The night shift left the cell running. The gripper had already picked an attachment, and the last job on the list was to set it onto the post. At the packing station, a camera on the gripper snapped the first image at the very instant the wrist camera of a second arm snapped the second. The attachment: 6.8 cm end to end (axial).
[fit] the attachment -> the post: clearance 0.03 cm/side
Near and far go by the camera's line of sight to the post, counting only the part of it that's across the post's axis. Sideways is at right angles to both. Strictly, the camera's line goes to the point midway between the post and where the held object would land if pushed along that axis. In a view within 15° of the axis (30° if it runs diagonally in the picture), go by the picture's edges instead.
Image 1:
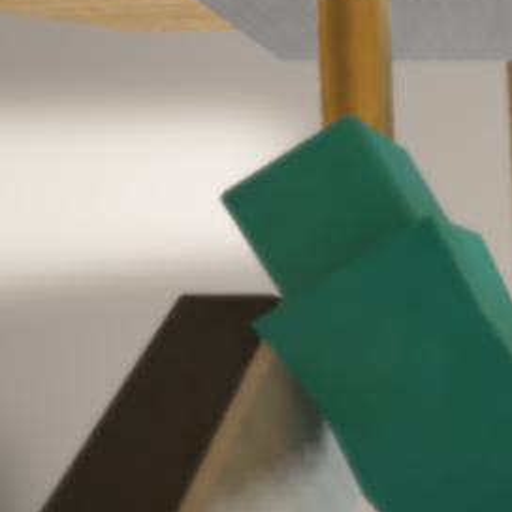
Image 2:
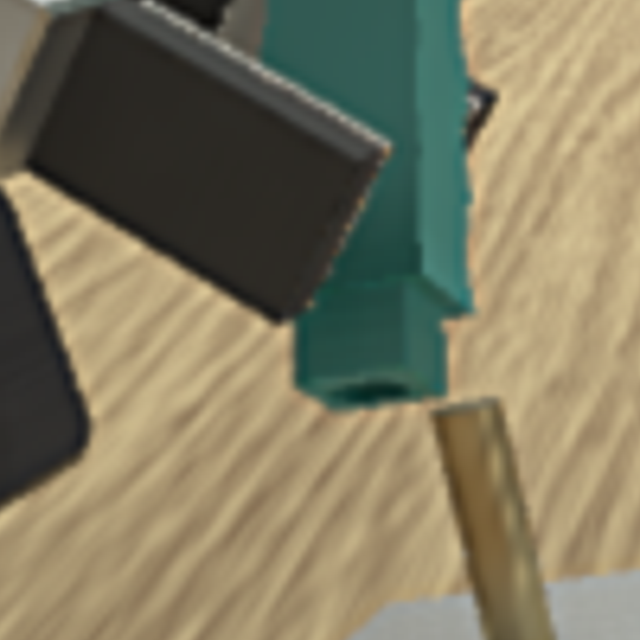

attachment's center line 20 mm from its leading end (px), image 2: (366, 204)
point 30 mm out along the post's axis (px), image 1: (372, 485)
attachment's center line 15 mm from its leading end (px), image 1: (428, 341)
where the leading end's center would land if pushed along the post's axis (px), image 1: (319, 130)
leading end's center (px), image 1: (321, 169)
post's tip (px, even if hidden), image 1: (360, 157)
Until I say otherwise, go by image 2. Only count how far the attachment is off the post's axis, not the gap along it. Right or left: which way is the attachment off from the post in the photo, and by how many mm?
Left, 8.8 mm
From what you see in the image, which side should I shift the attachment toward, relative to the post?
The right
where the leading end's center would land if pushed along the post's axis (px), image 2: (376, 419)
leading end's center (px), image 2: (369, 392)
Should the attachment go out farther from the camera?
No
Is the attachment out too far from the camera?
Yes
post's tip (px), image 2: (465, 406)
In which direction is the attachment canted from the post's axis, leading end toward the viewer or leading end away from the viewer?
toward
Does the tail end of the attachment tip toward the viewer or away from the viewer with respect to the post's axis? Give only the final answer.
away
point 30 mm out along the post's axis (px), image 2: (394, 107)
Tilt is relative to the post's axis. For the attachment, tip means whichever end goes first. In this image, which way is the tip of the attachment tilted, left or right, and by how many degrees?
Left, 12 degrees
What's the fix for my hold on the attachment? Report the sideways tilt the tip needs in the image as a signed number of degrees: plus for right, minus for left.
12°
